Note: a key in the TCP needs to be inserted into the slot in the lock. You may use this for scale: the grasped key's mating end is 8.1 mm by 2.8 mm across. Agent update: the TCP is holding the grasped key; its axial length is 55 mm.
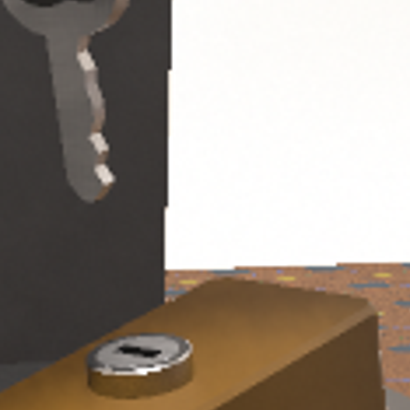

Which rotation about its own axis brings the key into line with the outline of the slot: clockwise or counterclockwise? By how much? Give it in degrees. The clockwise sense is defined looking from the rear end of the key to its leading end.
Hard to tell from this view: probably between 23° clockwise and 11° counterclockwise. I'd look again from closer, or from another side.
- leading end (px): (94, 198)
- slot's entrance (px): (138, 351)
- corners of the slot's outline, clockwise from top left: (112, 351), (124, 345), (164, 351), (152, 358)
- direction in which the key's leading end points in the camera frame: [0.12, 0.94, 0.31]
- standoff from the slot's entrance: 27.7 mm
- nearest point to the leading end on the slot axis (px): (118, 196)
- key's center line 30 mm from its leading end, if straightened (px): (71, 23)
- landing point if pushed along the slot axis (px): (114, 353)
